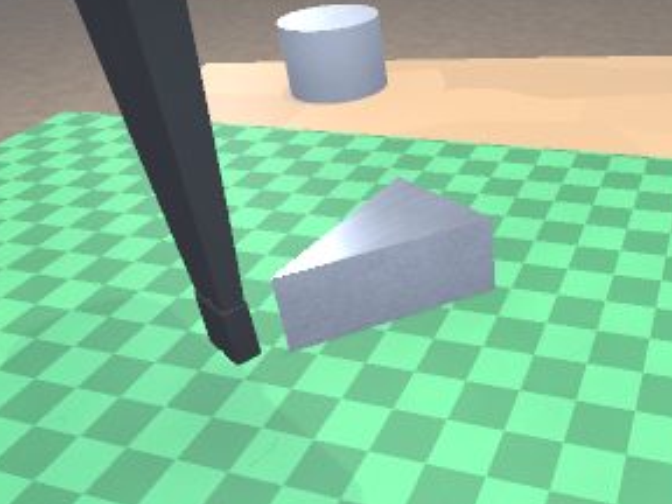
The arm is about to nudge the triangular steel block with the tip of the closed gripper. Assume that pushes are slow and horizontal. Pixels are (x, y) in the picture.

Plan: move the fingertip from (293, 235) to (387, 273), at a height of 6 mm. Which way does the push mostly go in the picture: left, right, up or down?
right

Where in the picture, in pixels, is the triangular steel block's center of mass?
(396, 256)

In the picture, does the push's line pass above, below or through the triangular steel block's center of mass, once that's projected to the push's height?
Through it

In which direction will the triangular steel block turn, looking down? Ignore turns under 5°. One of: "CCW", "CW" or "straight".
straight
